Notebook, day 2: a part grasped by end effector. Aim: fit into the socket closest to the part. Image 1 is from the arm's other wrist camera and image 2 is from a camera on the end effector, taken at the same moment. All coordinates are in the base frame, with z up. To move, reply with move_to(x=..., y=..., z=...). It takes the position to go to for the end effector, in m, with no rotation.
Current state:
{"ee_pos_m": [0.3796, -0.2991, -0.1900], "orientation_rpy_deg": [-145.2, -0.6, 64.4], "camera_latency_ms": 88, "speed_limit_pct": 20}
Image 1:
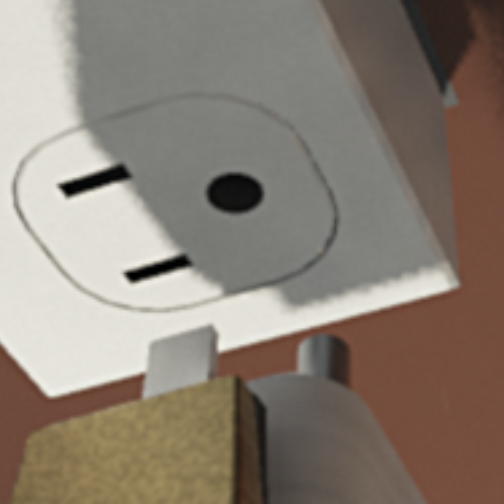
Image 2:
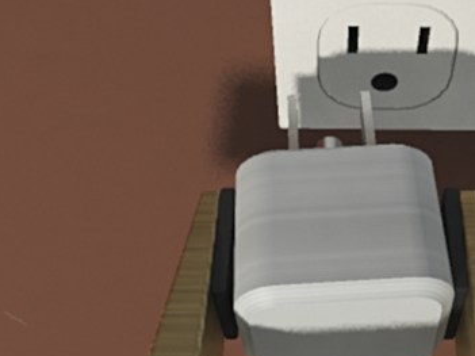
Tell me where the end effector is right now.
[0.3796, -0.2991, -0.1900]
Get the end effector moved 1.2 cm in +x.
move_to(x=0.3916, y=-0.2991, z=-0.1900)
